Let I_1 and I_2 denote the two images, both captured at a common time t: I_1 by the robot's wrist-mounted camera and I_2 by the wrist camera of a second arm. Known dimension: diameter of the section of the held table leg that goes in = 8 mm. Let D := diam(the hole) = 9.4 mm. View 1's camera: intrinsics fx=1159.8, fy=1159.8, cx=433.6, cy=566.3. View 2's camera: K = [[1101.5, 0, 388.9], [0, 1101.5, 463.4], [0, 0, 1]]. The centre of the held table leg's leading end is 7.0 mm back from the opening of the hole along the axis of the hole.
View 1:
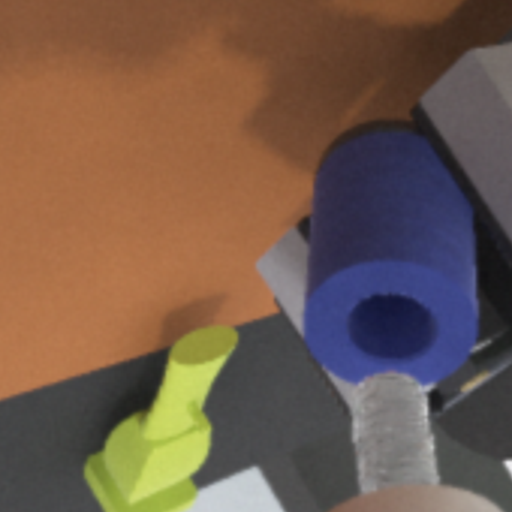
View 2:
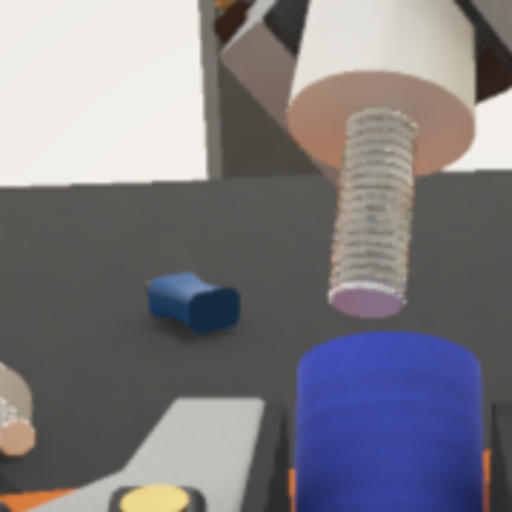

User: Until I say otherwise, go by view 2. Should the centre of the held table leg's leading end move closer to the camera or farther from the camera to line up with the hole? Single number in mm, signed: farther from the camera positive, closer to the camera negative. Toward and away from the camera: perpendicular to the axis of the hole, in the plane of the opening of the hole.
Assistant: 1.8

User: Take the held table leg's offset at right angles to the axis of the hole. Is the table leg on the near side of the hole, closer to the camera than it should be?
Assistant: Yes

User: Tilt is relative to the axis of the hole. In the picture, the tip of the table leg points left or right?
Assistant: left

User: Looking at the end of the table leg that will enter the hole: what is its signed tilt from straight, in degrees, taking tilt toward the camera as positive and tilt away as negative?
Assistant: -4°

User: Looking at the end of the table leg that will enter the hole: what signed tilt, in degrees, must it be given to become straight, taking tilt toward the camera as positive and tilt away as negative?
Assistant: 4°
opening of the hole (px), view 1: (390, 329)
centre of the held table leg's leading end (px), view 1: (387, 397)
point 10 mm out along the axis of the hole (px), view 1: (389, 399)
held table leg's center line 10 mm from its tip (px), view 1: (397, 470)
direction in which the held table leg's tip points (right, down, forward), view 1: [-0.12, -0.81, 0.58]
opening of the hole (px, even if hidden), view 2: (389, 373)
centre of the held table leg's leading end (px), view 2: (366, 303)
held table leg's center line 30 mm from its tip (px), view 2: (388, 49)
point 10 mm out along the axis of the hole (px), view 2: (389, 285)
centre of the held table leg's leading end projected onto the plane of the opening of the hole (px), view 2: (365, 365)
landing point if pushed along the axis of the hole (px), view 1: (388, 350)

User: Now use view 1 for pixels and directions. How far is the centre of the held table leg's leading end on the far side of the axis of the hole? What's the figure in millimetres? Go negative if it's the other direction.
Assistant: 2.9

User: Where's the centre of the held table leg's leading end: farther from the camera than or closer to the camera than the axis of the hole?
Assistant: farther
